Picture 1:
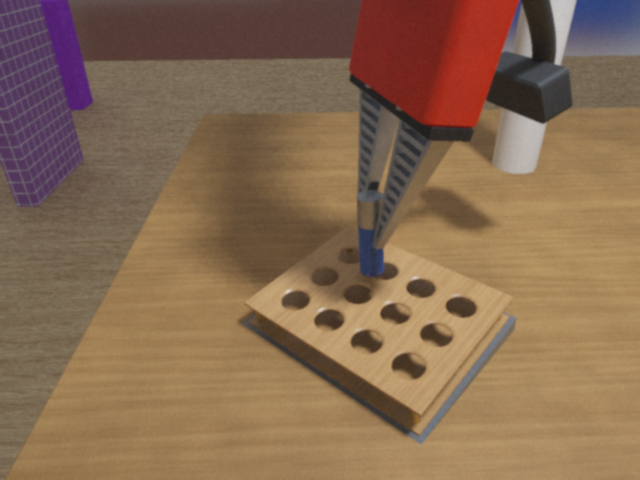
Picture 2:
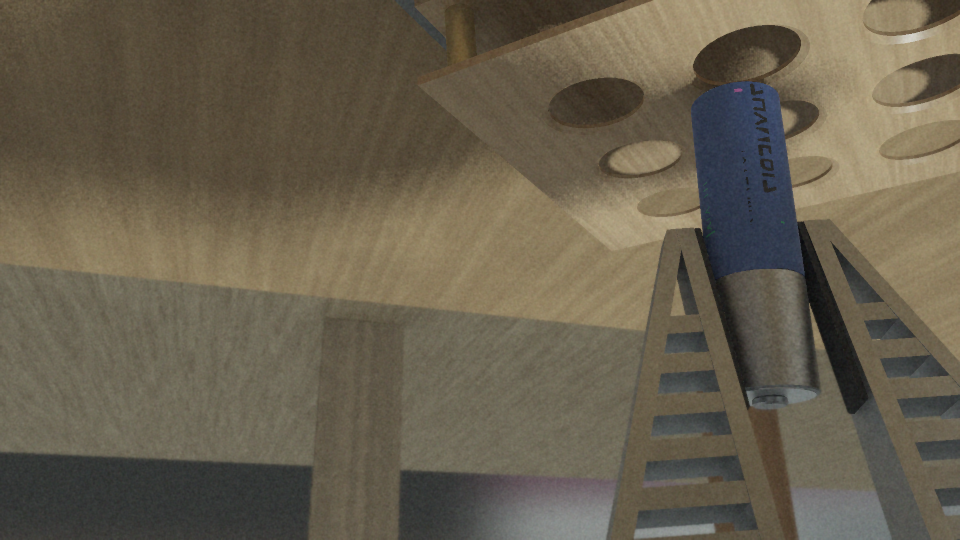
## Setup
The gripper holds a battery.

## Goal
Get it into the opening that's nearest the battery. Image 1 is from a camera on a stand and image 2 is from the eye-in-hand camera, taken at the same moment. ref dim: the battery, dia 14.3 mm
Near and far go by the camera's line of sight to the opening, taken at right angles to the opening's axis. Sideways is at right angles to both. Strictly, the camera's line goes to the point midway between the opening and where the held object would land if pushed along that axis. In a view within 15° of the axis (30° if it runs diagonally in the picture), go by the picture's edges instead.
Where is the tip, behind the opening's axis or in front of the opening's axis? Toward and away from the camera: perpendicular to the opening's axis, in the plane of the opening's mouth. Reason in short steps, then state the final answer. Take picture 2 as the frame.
Picture 2: tip at [734, 103], opening at [746, 61]
Picture 1: tip at [371, 270], opening at [384, 270]
Let g be the gap along the axis, d the offset away from picture 2's camera, and s the offset to the right in picture 2
s ≈ -3.2 mm
In picture 2 it looks 6.3 mm out along the axis: 0.86 g + 0.51 d + 0.01 s = 6.3
In picture 1 it looks -0.1 mm out along the axis: 0.77 g - 0.48 d - 0.42 s = -0.1
Solving: g = 2.9 mm, d = 7.6 mm
=> Behind
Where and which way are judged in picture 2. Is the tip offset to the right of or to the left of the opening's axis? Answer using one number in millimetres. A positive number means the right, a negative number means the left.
-3.2
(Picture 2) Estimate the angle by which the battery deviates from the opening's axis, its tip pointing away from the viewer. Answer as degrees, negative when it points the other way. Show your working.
If it were straight, the battery would be seen about 62° from end-on
It's seen about 59° from end-on
Its tail end leans 62 - 59 = 3° toward the viewer, so its tip points away from the viewer
=> 3
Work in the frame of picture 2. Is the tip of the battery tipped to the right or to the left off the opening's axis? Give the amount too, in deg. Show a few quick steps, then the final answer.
Tip at [734, 103]
50 mm back along its center line: [769, 397]
If it were straight, that would be at [790, 398]
The difference has a component of 20.0 px to the left
At about 7.18 px/mm, that's 20.0 / 7.18 = 2.8 mm
Its tail end leans asin(2.8 / 50) = 3° that way, so its tip points to the right
=> 3° right
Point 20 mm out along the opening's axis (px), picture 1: [384, 243]
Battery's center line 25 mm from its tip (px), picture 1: [370, 234]
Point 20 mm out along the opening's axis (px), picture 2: [769, 173]
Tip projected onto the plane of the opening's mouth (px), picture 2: [731, 89]
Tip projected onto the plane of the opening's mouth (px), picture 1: [372, 273]
